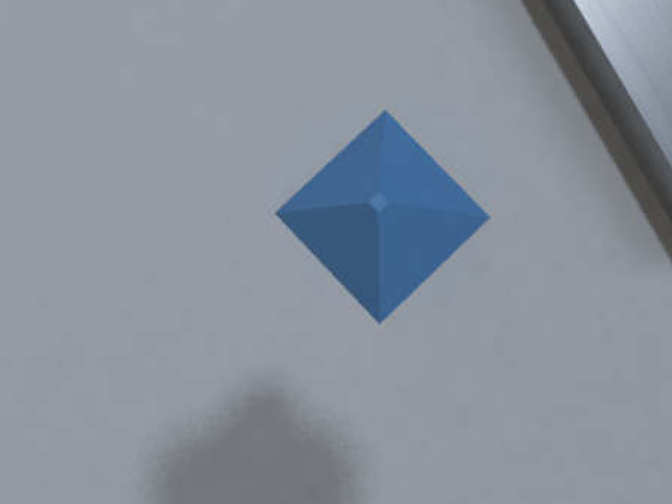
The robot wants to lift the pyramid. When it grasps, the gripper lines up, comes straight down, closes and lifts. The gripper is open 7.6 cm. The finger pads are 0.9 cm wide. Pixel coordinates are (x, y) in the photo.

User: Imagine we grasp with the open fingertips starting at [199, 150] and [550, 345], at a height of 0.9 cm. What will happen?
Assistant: It slips out of the fingers as they lift.
